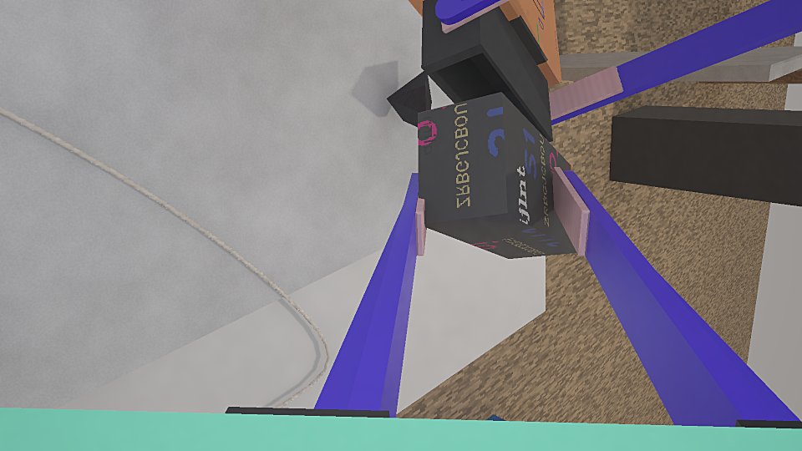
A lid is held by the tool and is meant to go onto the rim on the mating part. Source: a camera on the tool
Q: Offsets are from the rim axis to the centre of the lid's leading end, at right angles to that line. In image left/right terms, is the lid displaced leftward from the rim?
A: No
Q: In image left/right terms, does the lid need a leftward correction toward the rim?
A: Yes
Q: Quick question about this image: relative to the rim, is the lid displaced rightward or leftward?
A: It's displaced rightward.
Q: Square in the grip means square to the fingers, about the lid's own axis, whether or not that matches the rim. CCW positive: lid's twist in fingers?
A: +26°
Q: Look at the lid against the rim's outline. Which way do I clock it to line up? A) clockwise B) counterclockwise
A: B
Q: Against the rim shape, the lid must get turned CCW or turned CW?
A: CCW
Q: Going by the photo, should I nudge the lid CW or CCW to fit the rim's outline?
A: Nudge it 3° CCW.
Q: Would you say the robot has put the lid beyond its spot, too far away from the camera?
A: No
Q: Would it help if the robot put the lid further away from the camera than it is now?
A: Yes
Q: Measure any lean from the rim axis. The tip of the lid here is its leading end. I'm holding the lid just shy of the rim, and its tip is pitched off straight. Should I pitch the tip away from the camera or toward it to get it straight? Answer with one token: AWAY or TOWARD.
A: AWAY
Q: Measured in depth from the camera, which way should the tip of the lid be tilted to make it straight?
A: Away from the camera
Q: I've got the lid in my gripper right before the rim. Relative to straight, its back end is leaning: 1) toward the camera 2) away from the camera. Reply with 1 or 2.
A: 2
